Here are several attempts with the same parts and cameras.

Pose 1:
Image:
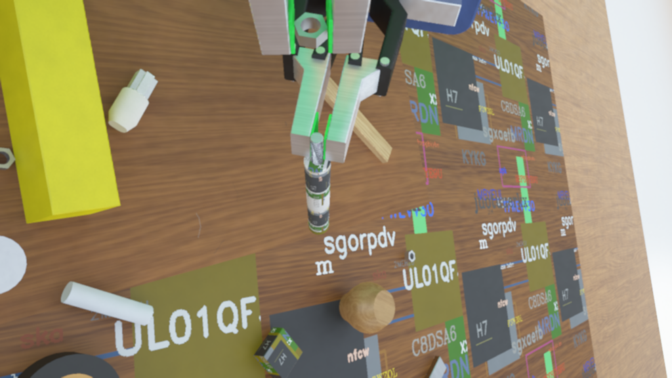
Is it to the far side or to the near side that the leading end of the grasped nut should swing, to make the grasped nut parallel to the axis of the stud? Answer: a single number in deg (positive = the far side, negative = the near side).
0
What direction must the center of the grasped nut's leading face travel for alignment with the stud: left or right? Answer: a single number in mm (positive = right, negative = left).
1.2
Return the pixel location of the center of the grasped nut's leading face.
[311, 36]
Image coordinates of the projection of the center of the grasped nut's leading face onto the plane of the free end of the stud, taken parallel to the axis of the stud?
[314, 137]

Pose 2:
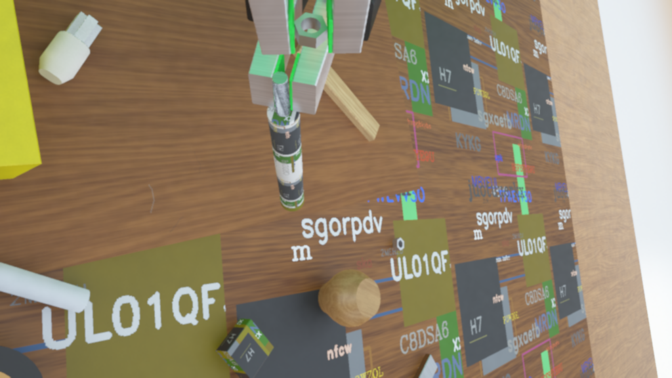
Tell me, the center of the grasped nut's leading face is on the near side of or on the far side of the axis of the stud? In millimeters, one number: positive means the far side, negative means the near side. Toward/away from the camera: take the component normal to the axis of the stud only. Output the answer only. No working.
0.1
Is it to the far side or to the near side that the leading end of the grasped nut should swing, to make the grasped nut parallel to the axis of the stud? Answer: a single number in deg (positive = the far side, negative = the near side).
1
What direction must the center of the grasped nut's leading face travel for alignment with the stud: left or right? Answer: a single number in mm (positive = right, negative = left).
-11.3
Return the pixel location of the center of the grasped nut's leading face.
[310, 36]
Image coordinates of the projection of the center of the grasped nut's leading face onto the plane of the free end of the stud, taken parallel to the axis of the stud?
[310, 76]

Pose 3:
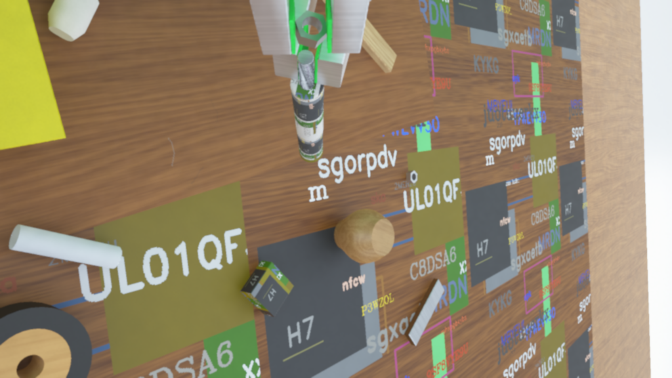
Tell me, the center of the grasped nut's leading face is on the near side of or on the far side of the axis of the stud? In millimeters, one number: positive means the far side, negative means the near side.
2.0
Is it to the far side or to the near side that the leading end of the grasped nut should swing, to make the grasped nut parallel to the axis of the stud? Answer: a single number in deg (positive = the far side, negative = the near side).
0
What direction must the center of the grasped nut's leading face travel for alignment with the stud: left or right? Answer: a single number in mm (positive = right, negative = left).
-1.7
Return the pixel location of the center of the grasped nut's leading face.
[309, 33]
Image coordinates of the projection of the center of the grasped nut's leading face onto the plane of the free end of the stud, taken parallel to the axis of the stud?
[310, 51]

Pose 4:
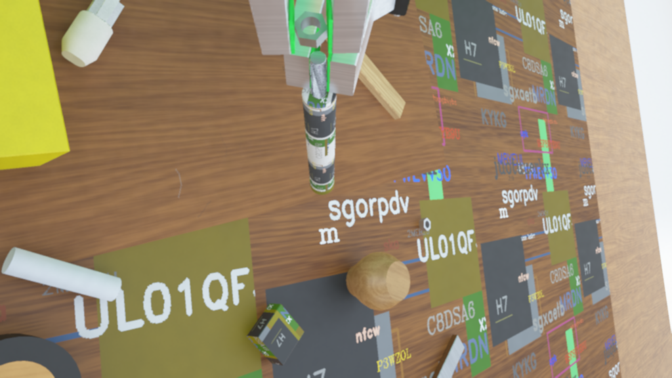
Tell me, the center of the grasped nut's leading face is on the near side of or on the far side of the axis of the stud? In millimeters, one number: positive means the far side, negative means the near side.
2.5
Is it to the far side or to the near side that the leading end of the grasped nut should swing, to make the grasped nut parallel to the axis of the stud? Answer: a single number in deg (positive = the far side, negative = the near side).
-7
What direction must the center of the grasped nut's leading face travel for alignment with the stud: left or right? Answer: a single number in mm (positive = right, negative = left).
1.8
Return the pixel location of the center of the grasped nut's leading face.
[311, 34]
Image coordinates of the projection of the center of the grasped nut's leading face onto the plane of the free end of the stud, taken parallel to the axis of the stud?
[312, 51]

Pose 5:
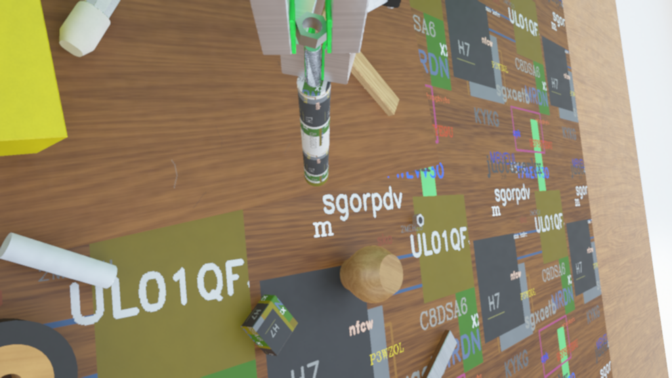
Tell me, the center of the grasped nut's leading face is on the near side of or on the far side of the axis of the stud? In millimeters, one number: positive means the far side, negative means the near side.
-4.4
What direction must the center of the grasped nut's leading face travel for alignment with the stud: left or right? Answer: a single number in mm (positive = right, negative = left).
0.9
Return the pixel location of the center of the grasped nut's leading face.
[310, 35]
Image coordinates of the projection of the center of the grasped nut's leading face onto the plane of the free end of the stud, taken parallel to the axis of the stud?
[310, 55]

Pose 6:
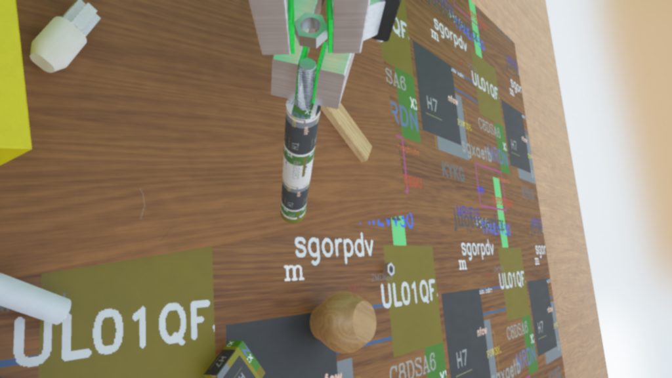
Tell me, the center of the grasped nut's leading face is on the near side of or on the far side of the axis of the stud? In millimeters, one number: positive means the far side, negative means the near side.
3.4
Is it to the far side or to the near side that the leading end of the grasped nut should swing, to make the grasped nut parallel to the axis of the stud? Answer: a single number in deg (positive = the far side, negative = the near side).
-5
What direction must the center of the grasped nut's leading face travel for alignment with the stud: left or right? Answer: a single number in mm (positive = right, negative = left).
-0.1
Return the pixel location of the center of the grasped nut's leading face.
[311, 36]
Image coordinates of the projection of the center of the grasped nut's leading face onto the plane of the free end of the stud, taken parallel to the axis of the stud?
[308, 56]
